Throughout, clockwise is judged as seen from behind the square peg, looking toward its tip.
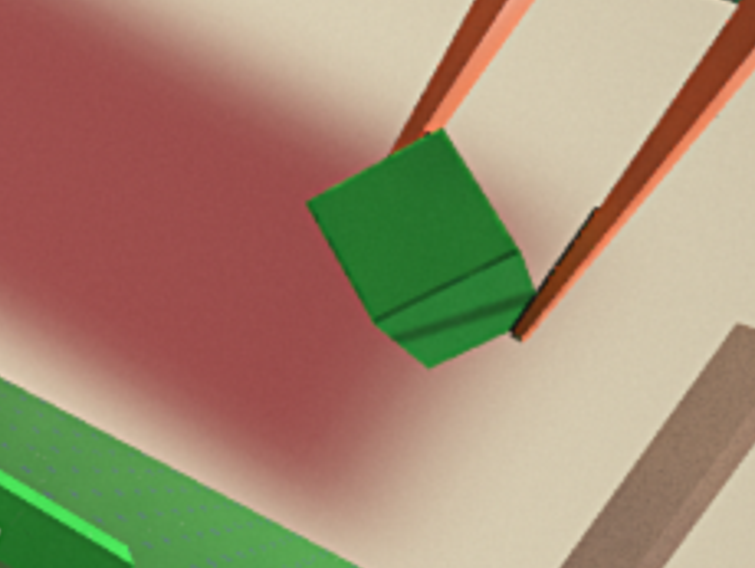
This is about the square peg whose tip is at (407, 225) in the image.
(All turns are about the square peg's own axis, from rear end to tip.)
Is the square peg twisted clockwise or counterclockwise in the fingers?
counterclockwise
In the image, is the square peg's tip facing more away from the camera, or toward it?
toward
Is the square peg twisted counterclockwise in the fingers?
yes
